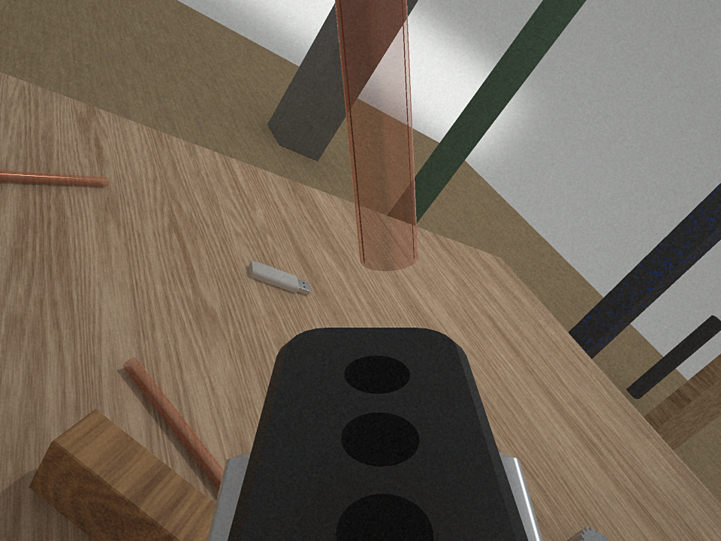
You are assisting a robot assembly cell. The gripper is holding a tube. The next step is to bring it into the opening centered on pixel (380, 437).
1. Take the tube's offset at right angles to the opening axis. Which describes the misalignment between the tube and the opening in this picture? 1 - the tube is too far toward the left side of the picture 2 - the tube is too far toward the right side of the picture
2
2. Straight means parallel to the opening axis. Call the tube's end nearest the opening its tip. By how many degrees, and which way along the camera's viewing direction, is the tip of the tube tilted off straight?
3° away from the camera
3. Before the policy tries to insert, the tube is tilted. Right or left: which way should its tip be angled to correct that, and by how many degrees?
Left, 5 degrees
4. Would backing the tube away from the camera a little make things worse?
Yes
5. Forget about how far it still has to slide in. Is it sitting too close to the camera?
No
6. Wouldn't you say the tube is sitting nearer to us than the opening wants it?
No
